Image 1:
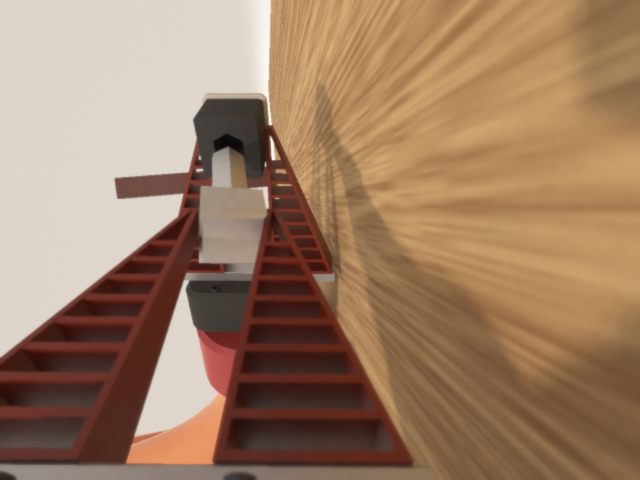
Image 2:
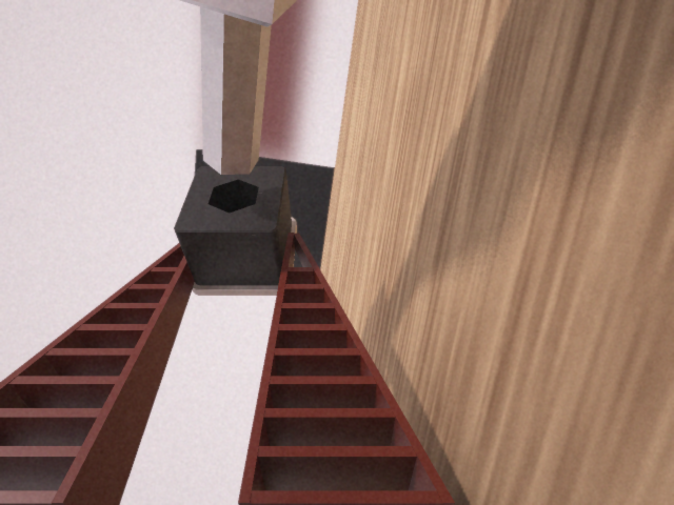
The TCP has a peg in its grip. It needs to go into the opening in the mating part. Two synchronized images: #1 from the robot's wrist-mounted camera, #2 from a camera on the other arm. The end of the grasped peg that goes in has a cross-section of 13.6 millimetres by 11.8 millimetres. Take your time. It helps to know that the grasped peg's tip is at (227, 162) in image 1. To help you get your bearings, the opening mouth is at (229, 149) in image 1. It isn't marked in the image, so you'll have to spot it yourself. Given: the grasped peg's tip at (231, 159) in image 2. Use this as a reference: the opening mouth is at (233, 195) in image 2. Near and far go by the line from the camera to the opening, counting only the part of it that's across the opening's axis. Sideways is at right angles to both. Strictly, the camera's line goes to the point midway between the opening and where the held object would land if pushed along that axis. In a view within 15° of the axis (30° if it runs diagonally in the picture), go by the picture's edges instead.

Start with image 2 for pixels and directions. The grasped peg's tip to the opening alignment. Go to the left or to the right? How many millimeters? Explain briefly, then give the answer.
Tip at (231, 159), opening at (233, 195)
Gap along the axis ≈ 11.5 mm
Pushed straight in, it lands at (239, 195)
Its miss has a component of 5.3 px to the right
Scale that way ≈ 3.78 px/mm
Offset = 5.3 / 3.78 = 1.4 mm
Answer: left, 1.4 mm
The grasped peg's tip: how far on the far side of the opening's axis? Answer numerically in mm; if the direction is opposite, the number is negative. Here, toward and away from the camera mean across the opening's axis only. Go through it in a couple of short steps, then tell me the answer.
Image 2: tip at (231, 159), opening at (233, 195)
Image 1: tip at (227, 162), opening at (229, 149)
Let g be the gap along the axis, d the offset away from image 2's camera, and s the offset to the right in image 2
s ≈ 1.4 mm
In image 2 it looks 8.7 mm out along the axis: 0.79 g + 0.61 d = 8.7
In image 1 it looks 5.1 mm out along the axis: 0.48 g - 0.62 d - 0.62 s = 5.1
Solving: g = 11.5 mm, d = -0.7 mm
Answer: -0.7
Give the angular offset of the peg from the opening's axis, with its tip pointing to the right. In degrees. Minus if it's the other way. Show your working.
Tip at (231, 159)
30 mm back along its center line: (236, 33)
If it were straight, that would be at (203, 30)
The difference has a component of 32.1 px to the right
At about 5.16 px/mm, that's 32.1 / 5.16 = 6.2 mm
Its rear end leans asin(6.2 / 30) = 12° that way, so its tip points to the left
Answer: -12
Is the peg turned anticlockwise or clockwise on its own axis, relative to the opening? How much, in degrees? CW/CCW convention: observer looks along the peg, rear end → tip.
clockwise, 11°
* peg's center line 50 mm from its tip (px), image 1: (232, 236)
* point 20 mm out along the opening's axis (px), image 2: (218, 128)
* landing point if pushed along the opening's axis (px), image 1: (232, 149)
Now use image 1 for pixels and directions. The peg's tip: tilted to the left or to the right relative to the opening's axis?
left
